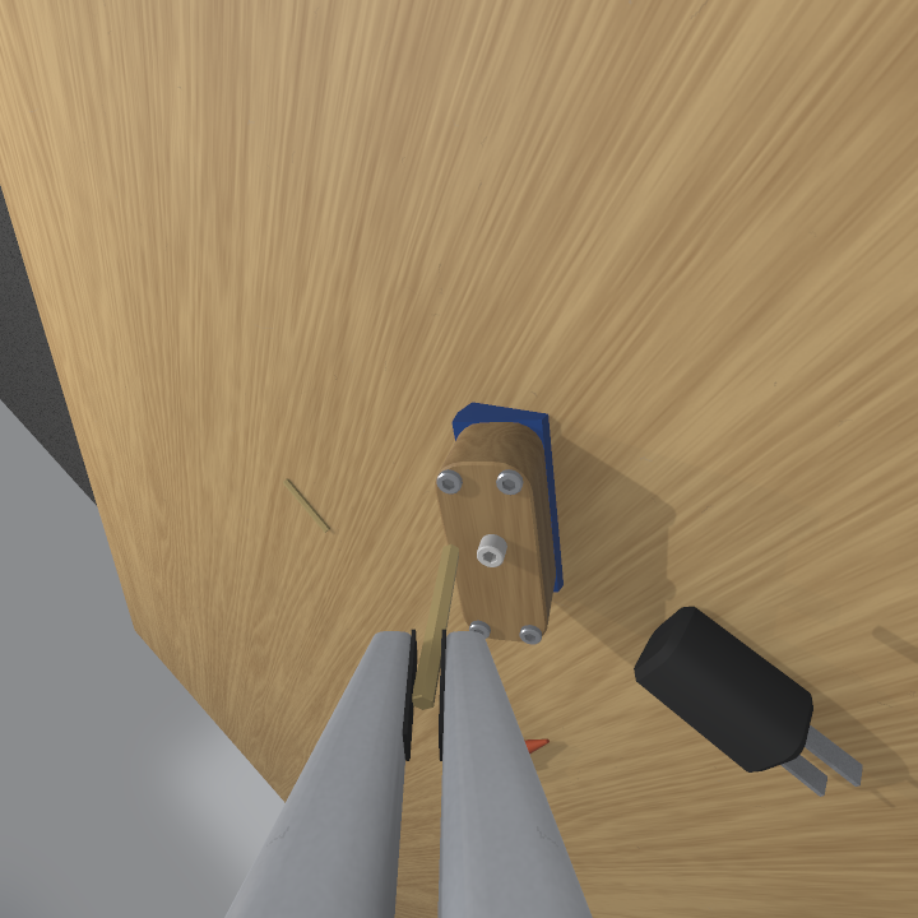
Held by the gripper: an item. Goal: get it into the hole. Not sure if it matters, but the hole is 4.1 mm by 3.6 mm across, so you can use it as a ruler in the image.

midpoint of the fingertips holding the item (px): (429, 643)

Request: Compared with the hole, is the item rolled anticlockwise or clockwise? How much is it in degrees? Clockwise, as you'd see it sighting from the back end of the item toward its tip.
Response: Unclear from this view: probably between 23° clockwise and 7° anticlockwise. A closer look or another angle would help.

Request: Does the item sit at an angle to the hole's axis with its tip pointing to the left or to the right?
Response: left

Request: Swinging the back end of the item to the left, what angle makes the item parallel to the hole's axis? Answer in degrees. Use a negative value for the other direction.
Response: +8
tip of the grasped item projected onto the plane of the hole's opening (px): (485, 468)
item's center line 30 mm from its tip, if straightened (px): (400, 672)
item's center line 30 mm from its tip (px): (427, 676)
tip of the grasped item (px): (451, 550)
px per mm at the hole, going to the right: 3.6

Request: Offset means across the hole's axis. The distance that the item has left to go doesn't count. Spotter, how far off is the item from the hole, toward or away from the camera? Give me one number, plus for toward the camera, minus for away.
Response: +28 mm

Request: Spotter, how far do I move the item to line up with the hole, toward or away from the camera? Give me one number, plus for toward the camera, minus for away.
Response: -28 mm

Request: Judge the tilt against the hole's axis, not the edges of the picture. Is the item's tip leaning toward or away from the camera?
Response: It's leaning away from the camera.

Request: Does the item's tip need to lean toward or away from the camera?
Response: It needs to lean toward the camera.
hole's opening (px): (489, 557)
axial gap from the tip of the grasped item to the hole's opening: 32 mm
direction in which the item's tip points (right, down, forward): [0.11, -0.54, 0.84]
